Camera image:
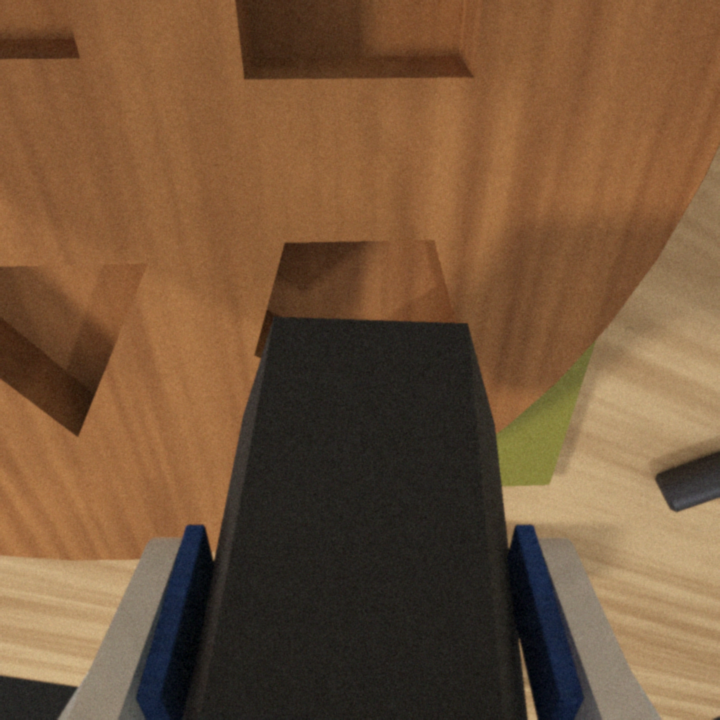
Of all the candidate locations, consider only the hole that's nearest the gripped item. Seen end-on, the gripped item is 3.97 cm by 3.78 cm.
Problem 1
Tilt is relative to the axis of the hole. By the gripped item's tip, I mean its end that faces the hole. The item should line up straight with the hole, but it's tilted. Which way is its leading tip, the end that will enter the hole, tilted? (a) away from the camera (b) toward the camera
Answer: b
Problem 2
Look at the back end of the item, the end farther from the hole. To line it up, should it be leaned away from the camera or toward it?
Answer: Toward it
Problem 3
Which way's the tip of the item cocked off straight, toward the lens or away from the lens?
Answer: Toward
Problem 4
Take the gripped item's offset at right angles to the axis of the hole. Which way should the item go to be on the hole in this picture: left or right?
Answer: left
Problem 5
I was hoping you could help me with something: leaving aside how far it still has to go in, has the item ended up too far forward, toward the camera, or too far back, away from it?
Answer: forward
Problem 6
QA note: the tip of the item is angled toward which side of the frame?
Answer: Right
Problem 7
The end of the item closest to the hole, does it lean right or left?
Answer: It leans right.
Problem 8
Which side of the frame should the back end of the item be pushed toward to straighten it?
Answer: Right
